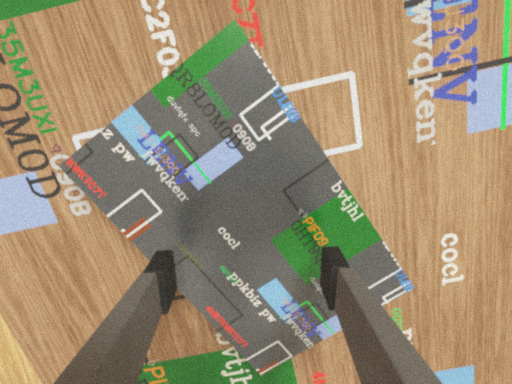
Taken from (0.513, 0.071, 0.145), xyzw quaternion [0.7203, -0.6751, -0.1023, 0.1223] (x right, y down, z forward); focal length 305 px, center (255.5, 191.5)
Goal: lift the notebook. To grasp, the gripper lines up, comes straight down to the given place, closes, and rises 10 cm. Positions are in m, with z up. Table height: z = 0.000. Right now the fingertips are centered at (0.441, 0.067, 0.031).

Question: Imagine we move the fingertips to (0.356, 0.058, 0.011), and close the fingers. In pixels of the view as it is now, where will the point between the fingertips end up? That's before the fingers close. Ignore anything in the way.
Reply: (255, 376)

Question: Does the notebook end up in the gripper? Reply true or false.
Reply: false

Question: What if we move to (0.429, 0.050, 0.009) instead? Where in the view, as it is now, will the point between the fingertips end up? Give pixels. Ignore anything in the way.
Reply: (280, 265)

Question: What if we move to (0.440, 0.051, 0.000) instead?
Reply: (280, 238)

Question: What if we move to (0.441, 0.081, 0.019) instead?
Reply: (219, 251)

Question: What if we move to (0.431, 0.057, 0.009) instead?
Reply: (267, 262)

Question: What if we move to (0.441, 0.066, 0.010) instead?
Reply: (251, 244)

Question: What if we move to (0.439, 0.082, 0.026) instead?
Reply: (214, 264)
